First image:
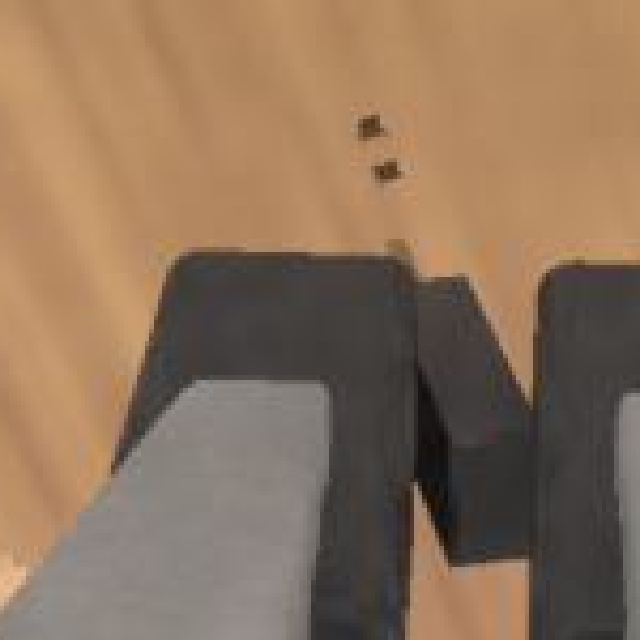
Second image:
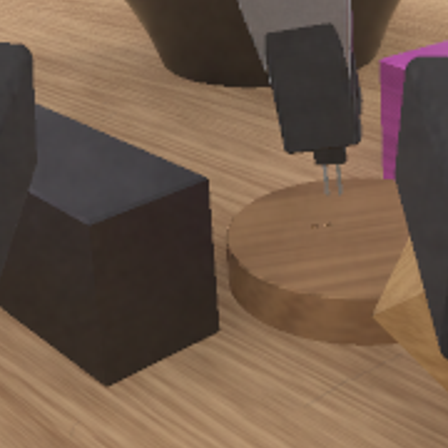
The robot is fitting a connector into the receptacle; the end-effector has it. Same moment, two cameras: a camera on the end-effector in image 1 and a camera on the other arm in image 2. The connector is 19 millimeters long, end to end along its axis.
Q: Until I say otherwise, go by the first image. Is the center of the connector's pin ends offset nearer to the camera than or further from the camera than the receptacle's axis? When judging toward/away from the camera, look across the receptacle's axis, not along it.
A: Further
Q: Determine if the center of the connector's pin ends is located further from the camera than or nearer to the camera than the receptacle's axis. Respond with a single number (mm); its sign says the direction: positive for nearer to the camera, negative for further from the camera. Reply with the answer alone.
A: -3
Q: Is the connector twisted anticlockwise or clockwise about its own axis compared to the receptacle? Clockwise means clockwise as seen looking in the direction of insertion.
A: Clockwise
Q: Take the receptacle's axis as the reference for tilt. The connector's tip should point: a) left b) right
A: b
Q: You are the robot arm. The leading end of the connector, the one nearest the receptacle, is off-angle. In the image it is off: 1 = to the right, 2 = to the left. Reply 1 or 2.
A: 2
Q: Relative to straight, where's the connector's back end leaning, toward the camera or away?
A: It's leaning toward the camera.
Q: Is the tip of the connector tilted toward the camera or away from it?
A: away
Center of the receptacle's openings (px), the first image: (379, 151)
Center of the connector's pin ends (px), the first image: (395, 271)
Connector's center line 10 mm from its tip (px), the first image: (444, 383)
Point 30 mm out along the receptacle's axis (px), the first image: (333, 556)
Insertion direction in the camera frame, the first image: [0.08, -0.51, 0.86]
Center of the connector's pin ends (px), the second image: (334, 194)
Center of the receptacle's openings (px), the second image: (321, 225)
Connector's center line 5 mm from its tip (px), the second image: (331, 169)
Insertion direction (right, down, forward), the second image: [0.08, 0.96, 0.26]
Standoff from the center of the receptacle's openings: 6 mm
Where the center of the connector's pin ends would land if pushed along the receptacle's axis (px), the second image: (335, 223)
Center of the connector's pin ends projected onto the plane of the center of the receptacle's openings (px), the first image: (402, 201)
